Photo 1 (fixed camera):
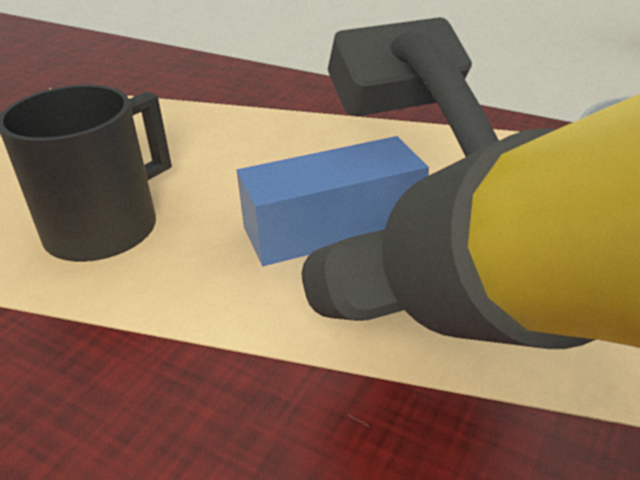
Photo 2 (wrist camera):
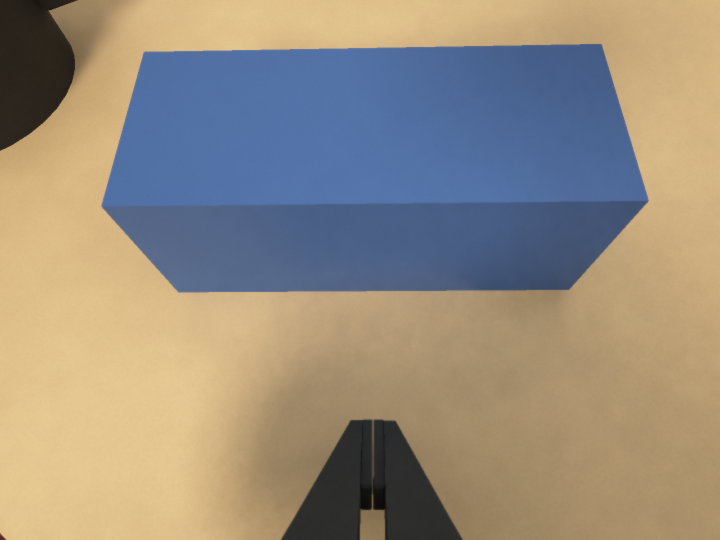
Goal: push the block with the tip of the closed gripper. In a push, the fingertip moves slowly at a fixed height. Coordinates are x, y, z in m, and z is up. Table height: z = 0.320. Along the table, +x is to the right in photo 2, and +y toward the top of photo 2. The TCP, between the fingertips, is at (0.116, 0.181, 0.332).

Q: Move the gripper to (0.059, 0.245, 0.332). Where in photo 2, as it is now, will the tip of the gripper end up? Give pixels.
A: (184, 211)

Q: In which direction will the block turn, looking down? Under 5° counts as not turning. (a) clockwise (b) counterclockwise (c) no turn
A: a
